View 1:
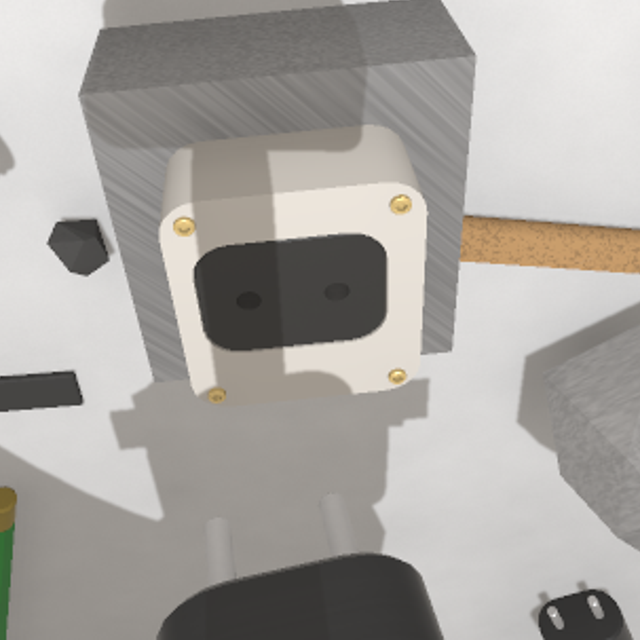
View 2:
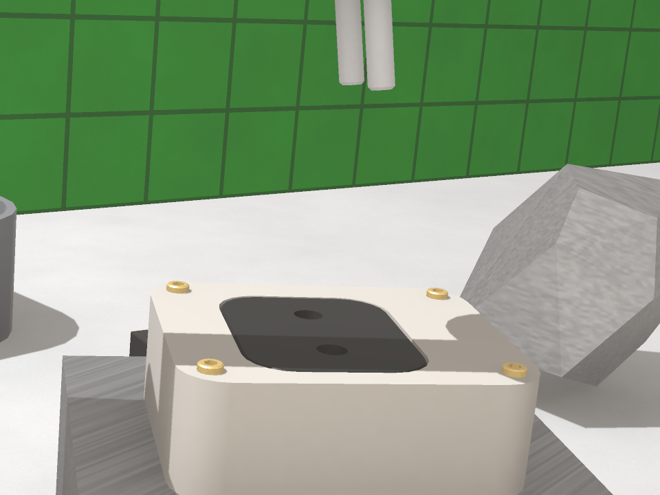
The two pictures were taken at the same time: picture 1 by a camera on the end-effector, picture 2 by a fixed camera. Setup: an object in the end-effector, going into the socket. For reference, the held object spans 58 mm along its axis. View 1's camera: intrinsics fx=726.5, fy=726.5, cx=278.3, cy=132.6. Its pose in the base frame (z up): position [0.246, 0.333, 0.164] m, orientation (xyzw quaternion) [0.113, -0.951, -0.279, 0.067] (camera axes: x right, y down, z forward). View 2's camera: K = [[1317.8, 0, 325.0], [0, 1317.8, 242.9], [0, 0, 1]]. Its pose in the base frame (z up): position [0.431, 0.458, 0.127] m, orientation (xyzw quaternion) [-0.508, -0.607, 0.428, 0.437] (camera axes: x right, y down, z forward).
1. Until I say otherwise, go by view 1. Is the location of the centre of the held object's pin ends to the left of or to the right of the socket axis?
left
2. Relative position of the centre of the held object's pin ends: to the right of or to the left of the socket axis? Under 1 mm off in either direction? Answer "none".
left
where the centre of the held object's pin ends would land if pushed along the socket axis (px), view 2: (339, 344)
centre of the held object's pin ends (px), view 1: (274, 511)
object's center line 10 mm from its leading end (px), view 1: (284, 570)
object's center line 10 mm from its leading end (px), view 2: (363, 25)
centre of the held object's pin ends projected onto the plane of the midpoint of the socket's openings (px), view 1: (261, 305)
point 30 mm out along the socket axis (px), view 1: (306, 418)
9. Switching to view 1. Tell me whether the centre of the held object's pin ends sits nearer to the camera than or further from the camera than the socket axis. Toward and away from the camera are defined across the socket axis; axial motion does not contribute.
further
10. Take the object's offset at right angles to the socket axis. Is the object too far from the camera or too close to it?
Too far from the camera, by 2.0 mm.
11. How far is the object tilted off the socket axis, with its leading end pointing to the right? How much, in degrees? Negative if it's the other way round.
-6
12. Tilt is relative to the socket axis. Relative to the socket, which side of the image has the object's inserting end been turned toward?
Left
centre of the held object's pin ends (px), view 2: (366, 86)
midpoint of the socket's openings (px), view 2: (319, 331)
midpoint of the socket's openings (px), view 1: (293, 296)
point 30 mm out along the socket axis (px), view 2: (336, 167)
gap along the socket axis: 45.3 mm
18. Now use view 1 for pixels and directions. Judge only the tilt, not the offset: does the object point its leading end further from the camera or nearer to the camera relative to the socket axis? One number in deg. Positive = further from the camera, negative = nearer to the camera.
8
